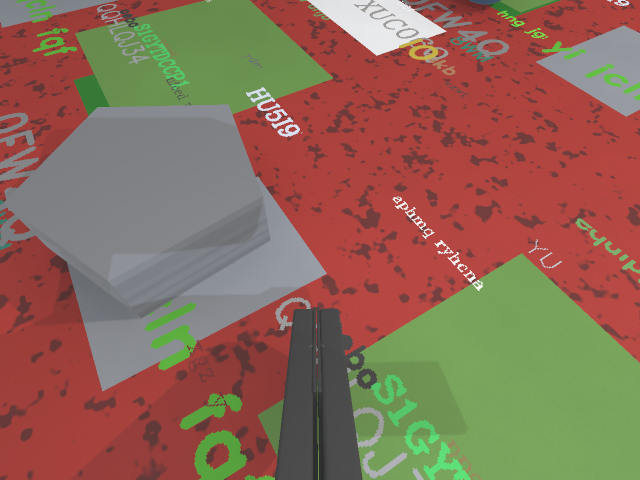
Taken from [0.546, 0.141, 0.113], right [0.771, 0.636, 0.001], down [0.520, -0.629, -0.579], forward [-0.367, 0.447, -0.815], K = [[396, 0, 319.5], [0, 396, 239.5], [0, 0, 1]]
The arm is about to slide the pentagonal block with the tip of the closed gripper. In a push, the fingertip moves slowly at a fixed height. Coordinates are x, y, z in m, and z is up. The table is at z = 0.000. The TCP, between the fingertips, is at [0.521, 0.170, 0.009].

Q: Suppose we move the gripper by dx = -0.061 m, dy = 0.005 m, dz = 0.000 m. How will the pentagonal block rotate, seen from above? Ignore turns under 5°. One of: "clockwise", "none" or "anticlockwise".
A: none
